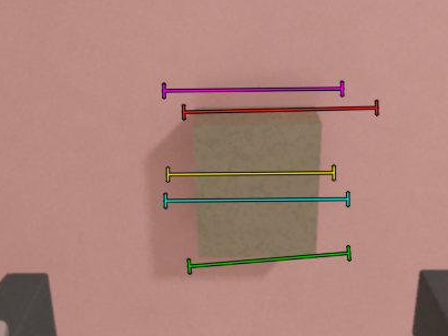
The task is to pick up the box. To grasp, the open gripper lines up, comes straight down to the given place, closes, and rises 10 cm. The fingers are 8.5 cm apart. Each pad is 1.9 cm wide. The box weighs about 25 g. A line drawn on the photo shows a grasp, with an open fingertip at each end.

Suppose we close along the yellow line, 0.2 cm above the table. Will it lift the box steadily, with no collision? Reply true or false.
true
